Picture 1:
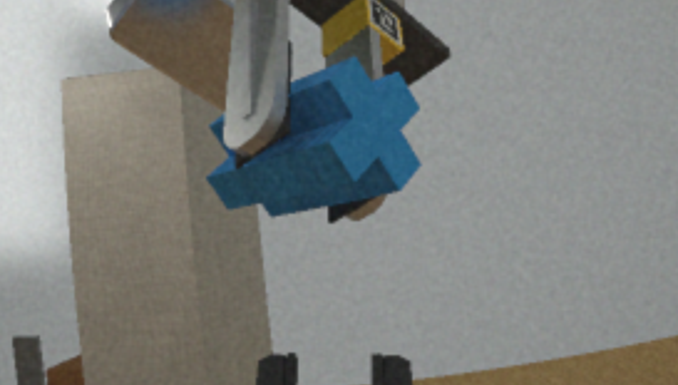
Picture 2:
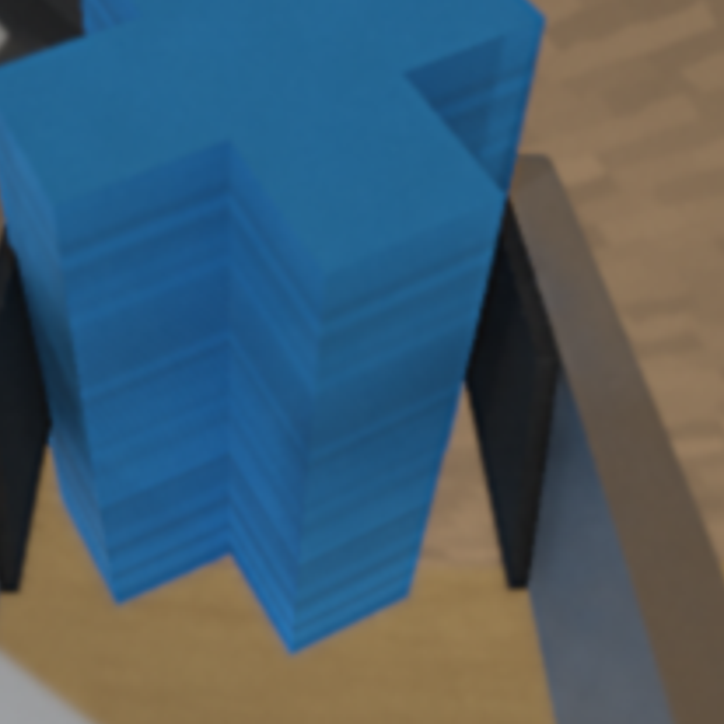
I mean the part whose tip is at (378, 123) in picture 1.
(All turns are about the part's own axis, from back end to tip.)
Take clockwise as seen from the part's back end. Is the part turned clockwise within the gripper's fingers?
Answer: no
